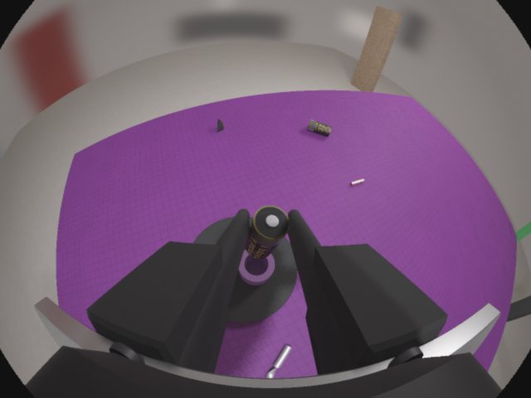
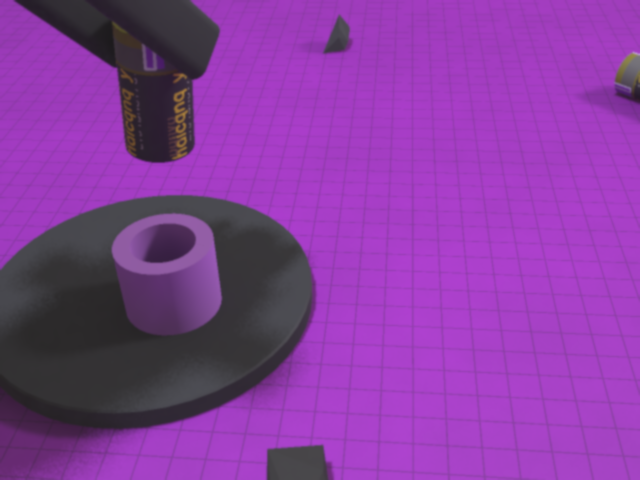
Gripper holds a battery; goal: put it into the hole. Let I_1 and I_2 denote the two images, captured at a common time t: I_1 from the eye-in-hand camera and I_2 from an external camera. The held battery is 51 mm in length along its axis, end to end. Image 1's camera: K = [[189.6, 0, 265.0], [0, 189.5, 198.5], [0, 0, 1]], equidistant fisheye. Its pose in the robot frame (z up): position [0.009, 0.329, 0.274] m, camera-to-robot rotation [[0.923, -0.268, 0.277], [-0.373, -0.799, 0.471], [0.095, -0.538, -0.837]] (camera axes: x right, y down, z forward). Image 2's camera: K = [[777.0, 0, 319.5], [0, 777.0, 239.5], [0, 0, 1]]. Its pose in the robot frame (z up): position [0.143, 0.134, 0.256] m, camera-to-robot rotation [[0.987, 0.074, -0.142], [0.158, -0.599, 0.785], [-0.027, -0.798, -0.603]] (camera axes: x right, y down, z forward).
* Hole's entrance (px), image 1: (256, 263)
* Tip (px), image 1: (259, 245)
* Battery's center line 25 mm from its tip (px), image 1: (264, 235)
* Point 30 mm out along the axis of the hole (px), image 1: (258, 256)
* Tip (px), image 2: (160, 144)
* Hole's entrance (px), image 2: (163, 242)
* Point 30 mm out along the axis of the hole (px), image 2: (151, 179)
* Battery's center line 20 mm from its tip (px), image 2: (157, 97)
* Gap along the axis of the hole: 41.6 mm
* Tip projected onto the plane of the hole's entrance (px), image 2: (175, 232)
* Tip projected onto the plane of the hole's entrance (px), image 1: (256, 257)
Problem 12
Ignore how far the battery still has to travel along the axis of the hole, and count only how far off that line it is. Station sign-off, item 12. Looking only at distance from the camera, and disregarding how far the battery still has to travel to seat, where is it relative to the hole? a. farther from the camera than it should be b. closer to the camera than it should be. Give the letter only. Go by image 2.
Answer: a
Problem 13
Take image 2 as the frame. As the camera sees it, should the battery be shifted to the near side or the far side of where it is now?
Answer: the near side
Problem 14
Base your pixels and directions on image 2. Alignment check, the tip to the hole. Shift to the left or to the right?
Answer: Left
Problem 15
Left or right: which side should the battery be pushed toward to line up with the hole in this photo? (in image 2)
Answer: left
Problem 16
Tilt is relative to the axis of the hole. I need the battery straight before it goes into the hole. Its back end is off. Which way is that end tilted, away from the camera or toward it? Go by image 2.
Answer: Toward the camera.
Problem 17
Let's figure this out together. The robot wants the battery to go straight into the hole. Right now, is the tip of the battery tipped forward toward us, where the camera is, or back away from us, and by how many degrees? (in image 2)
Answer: Back away from us, 4 degrees.
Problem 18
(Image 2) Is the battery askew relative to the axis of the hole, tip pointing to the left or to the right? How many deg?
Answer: 5° left
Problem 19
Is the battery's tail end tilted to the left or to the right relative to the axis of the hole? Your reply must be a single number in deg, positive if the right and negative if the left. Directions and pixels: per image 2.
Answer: +5
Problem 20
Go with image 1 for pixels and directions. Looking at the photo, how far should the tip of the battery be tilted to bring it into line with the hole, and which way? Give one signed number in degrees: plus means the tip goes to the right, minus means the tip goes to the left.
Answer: 6°
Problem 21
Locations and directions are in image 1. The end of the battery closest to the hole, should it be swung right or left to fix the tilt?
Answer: It should be swung right.
